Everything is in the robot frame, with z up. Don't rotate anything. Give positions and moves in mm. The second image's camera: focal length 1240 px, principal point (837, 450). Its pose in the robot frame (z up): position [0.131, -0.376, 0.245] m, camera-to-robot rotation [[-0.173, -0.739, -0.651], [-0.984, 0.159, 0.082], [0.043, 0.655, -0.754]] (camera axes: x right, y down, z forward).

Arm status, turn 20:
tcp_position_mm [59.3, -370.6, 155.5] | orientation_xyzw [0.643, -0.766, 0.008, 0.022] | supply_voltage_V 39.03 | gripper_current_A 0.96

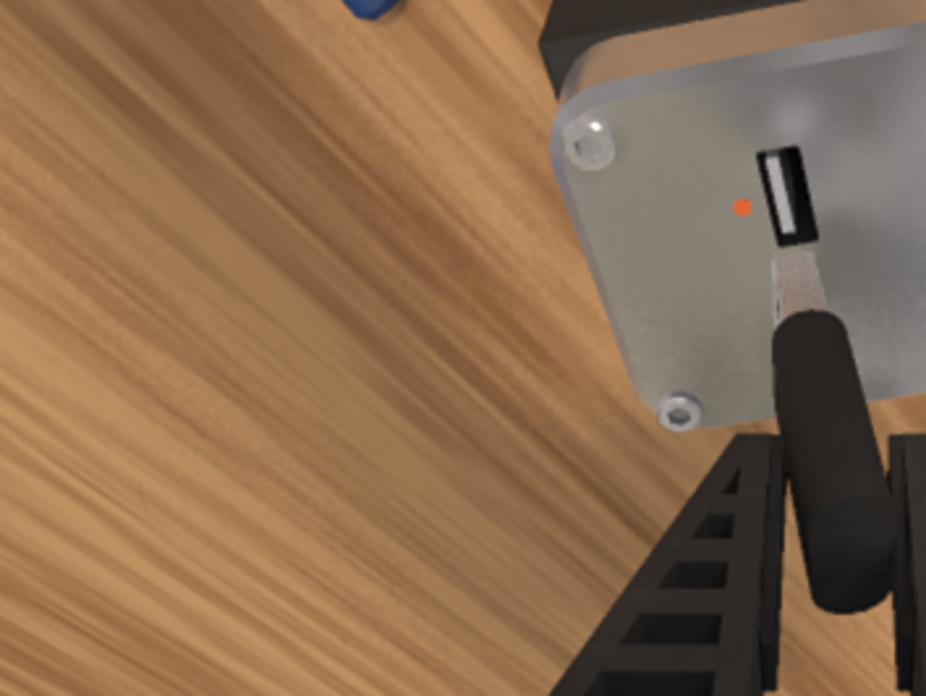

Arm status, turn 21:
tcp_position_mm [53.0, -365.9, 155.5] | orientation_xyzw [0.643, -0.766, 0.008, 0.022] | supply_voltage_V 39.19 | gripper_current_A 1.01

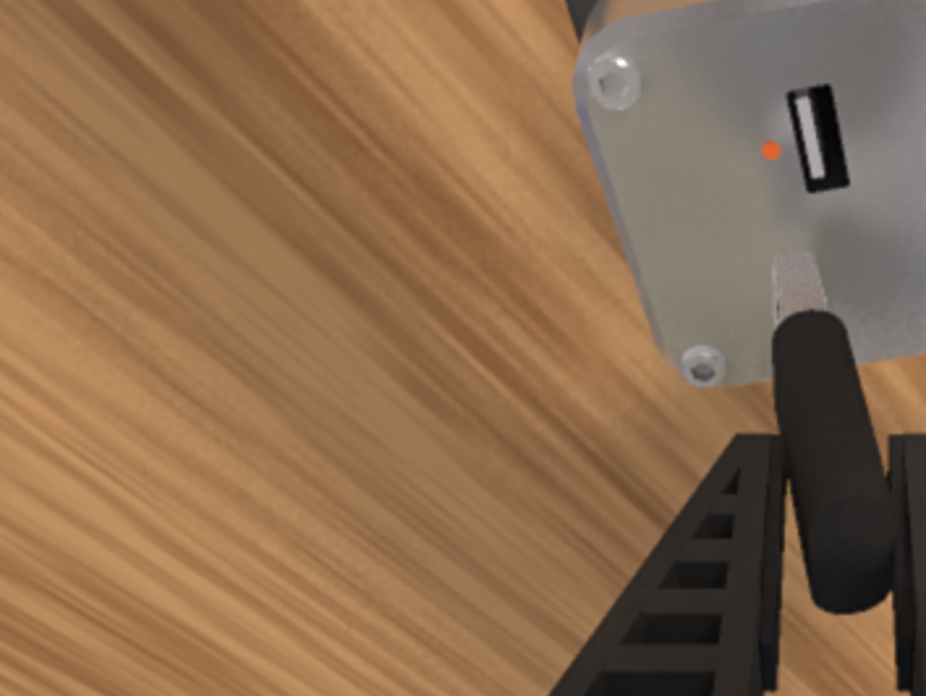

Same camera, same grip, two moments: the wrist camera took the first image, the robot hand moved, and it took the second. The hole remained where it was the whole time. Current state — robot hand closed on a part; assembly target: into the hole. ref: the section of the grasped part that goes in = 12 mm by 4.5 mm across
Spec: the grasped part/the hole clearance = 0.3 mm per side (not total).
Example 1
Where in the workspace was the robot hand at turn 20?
[59.3, -370.6, 155.5]
